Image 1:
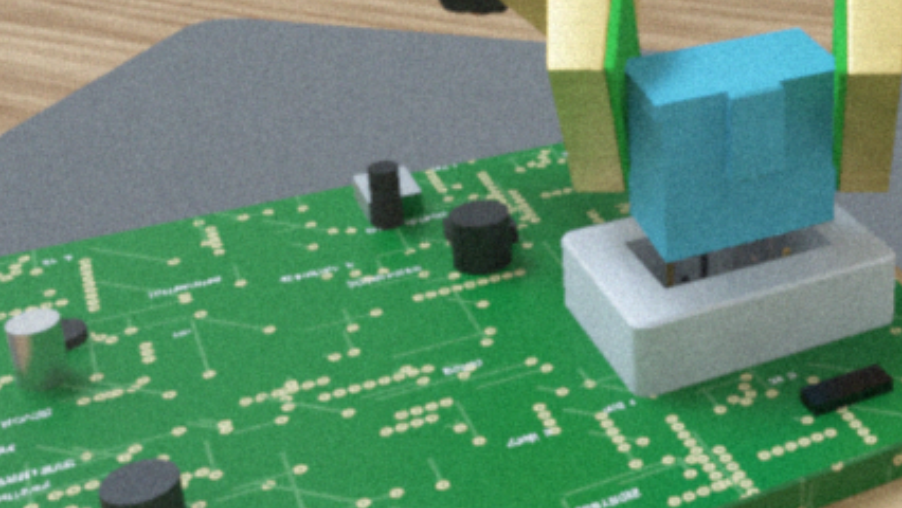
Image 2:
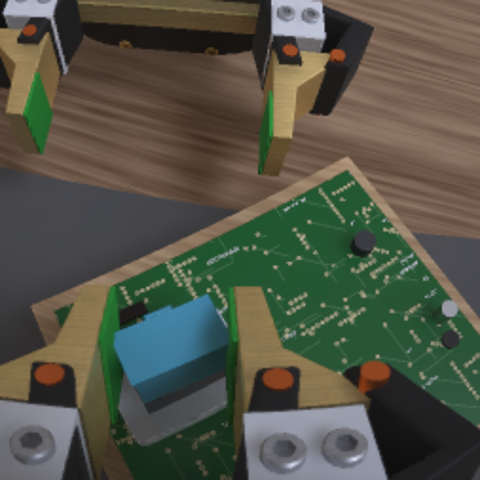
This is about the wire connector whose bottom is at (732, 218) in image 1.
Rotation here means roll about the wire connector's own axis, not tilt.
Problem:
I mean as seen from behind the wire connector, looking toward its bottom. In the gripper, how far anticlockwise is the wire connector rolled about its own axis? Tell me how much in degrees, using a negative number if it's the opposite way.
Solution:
26
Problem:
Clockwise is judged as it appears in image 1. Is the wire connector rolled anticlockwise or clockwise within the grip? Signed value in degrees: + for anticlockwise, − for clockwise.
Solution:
26
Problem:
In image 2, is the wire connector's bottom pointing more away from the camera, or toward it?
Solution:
Away
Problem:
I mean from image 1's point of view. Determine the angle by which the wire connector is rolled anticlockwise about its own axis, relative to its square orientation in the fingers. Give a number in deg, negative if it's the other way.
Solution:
26
